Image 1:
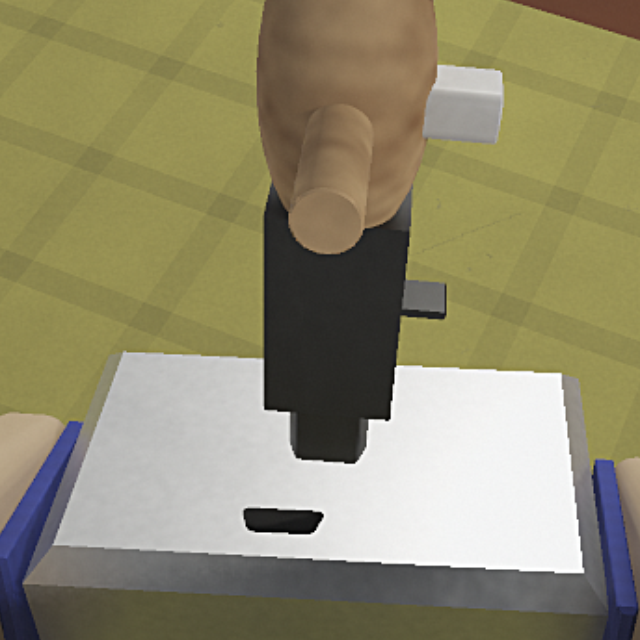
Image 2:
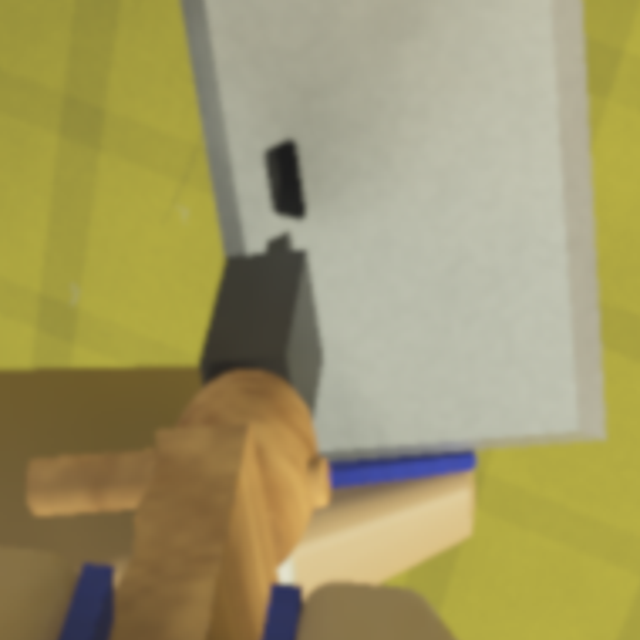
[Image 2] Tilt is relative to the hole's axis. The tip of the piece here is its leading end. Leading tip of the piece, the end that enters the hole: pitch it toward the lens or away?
Away

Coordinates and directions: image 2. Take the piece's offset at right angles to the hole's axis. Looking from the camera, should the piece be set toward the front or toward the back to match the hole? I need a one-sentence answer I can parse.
It should be set toward the front.

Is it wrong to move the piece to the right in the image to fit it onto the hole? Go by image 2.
Yes

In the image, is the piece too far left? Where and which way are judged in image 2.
No
